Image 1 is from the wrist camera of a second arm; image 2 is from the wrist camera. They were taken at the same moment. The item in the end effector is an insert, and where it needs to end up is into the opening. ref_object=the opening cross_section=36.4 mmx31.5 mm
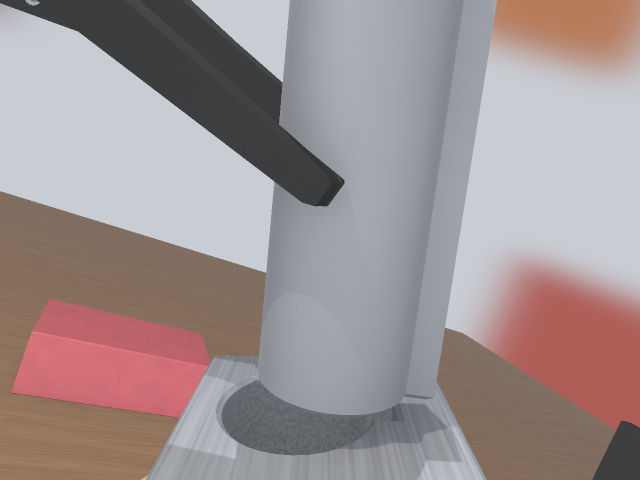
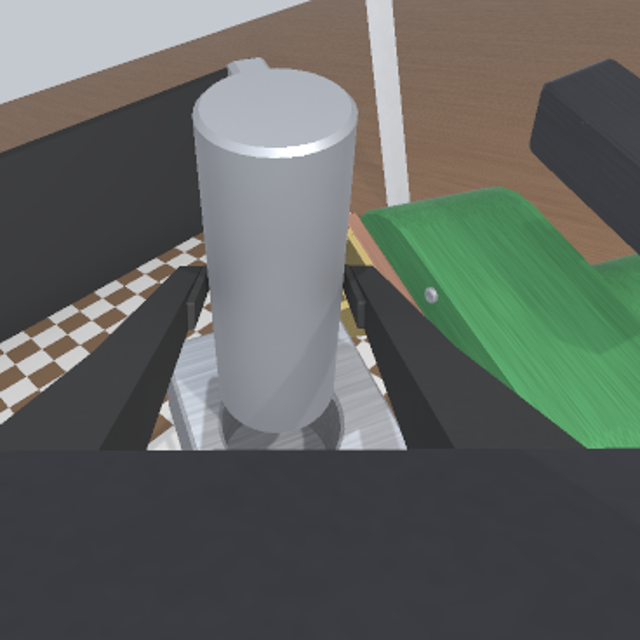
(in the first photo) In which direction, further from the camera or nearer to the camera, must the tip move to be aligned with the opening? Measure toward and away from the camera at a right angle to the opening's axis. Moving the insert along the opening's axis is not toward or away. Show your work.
The first photo: tip at [331, 380], opening at [297, 404]
The second photo: tip at [276, 383], opening at [281, 418]
Let g be the gap along the axis, d the offset away from the first photo's camera, and s the offset to the right in the first photo
s ≈ 7.0 mm
In the first photo it looks 4.5 mm out along the axis: 0.86 g + 0.5 d - 0.02 s = 4.5
In the second photo it looks -2.5 mm across the axis (right is positive): -0.87 d - 0.49 s = -2.5
Solving: g = 6.0 mm, d = -1.1 mm
Answer: further

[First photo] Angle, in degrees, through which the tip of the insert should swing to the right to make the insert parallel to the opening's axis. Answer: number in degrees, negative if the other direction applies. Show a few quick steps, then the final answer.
Tip at [331, 380]
50 mm back along its center line: [360, 131]
If it were straight, that would be at [336, 129]
The difference has a component of 24.7 px to the right
At about 5.4 px/mm, that's 24.7 / 5.4 = 4.6 mm
Its back end leans asin(4.6 / 50) = 5° that way, so its tip points to the left
Answer: +5

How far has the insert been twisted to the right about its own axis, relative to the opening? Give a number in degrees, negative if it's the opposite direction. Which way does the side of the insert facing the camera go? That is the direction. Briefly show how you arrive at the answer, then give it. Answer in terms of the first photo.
Across its tip, its midline runs from [253, 370] to [411, 391]
Matched to the opening, that would run from [252, 372] to [410, 388]
So it's rolled about 4° to the left
Answer: -4

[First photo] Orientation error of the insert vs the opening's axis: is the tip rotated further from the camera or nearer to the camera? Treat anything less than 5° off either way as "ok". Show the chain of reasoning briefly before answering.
If it were straight, the insert would be seen about 63° from end-on
It's seen about 64° from end-on
Its back end leans 64 - 63 = 1° further from the camera, so its tip points nearer to the camera
Answer: ok

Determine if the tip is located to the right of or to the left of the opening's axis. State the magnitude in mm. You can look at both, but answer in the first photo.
7.0 mm right
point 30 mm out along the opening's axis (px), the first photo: [297, 265]
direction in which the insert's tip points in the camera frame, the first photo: [-0.10, 0.98, 0.17]
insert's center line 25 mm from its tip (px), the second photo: [276, 321]
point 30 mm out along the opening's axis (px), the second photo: [289, 355]
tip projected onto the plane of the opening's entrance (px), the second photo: [275, 394]
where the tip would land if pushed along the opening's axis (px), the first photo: [330, 407]
